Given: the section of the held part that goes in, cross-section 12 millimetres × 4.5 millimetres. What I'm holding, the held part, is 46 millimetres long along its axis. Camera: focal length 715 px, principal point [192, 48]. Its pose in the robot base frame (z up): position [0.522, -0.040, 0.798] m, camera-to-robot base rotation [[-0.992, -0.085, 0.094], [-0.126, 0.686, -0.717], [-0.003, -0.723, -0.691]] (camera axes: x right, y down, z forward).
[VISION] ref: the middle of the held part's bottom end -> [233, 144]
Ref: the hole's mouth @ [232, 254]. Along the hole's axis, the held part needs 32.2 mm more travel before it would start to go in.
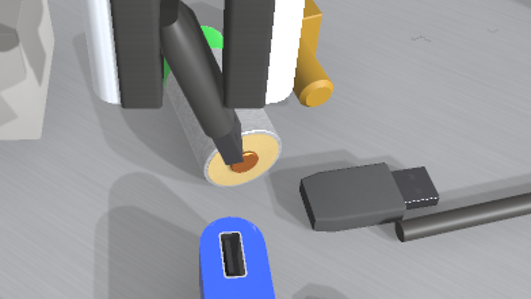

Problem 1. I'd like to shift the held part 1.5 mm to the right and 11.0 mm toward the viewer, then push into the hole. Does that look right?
No. Tilt the held part's top 18.8° to the right and 2.5° away from the viewer, pivoting on its lower end. Twist it 4.8° anticlockwise, as seen from its top. Then make that move, and push it straight in.
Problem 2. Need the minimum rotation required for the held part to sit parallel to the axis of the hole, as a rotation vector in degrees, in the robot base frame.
[3, -19, 0]
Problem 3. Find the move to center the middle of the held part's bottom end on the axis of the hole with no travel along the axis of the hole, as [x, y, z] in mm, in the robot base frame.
[-1.8, 11.0, 0.0]
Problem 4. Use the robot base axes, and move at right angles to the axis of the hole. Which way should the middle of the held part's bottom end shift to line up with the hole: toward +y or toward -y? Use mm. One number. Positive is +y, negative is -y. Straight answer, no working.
11.0
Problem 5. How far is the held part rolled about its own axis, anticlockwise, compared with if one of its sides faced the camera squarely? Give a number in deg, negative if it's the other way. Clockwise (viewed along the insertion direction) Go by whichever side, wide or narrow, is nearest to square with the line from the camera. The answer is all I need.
-18.2
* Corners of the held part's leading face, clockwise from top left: [224, 127], [241, 123], [243, 162], [225, 166]
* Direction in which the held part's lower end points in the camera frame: [0.33, 0.67, 0.66]
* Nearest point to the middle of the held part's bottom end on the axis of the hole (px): [237, 182]
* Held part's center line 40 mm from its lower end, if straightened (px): [240, 21]
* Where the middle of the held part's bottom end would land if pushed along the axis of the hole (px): [229, 217]
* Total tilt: 19.0°
